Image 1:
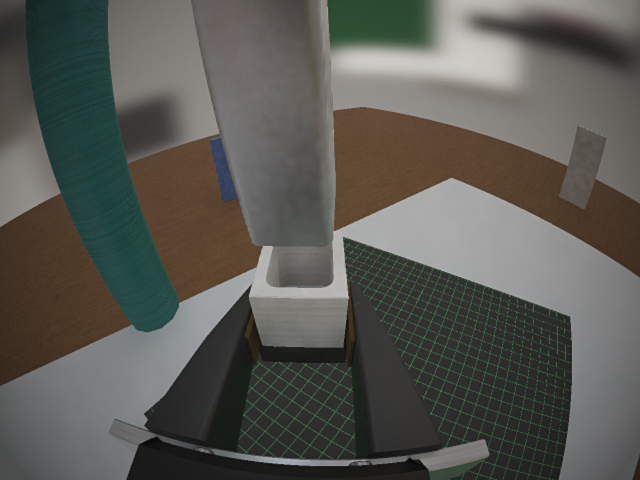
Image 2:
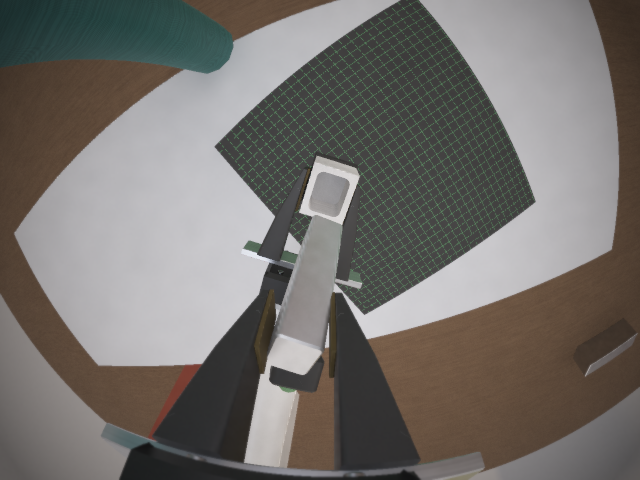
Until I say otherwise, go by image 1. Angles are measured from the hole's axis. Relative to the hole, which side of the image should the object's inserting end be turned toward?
Left

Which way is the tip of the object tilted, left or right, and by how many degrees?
Right, 4 degrees

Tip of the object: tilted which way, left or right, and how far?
4° to the right

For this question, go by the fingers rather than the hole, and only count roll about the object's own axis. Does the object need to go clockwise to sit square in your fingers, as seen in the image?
No

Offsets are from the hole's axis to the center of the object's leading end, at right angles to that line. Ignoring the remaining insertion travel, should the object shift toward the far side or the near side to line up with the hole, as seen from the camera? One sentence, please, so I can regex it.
It should shift toward the far side.

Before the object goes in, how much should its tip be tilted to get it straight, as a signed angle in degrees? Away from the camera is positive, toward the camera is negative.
-10°

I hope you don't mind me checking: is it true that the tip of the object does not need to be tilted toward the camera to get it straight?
No

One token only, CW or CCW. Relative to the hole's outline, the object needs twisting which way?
CCW

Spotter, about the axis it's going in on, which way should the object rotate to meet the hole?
Counterclockwise
